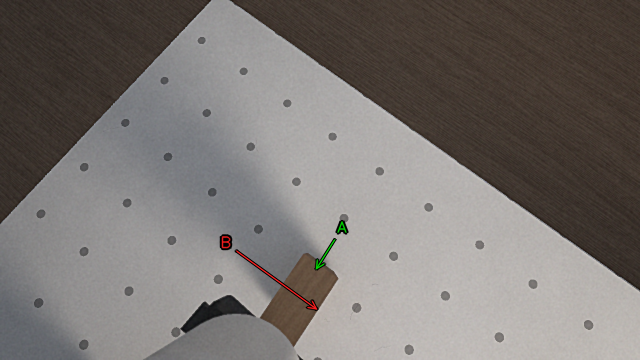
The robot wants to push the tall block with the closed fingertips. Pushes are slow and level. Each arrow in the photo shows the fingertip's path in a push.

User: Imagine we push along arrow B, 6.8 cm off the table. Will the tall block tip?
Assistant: Yes.
